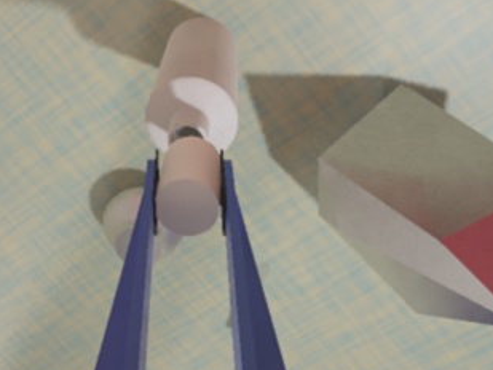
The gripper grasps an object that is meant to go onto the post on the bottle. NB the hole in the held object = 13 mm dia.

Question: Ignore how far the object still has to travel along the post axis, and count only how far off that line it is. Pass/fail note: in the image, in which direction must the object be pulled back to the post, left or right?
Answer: Left
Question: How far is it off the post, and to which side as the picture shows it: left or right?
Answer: 2.3 mm to the right
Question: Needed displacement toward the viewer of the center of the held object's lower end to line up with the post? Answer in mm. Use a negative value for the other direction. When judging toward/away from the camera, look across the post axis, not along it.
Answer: -0.4
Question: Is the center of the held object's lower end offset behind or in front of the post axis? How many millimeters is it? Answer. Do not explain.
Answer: 0.4 mm in front
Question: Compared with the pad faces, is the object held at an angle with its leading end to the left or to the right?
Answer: Right
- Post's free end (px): (187, 141)
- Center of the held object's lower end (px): (192, 161)
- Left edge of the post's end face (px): (167, 138)
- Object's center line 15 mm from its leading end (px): (188, 193)
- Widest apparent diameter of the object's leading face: 57 px
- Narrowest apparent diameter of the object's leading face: 50 px
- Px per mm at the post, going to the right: 3.4
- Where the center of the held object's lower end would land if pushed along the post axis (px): (195, 141)
